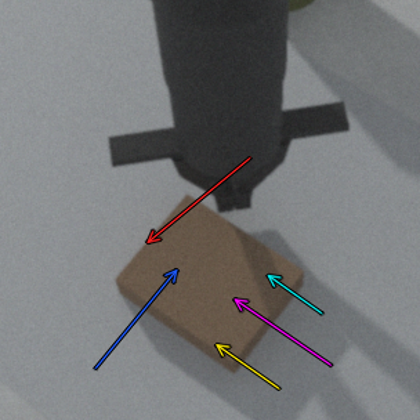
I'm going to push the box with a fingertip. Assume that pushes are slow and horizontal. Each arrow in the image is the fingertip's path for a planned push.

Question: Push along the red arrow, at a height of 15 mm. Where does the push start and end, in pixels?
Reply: From [250, 158] to [148, 242]

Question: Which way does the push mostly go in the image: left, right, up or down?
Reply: left

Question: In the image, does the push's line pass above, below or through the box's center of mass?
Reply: Above it

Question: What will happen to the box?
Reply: It slides, and turns counterclockwise by about 40° (seen from above).
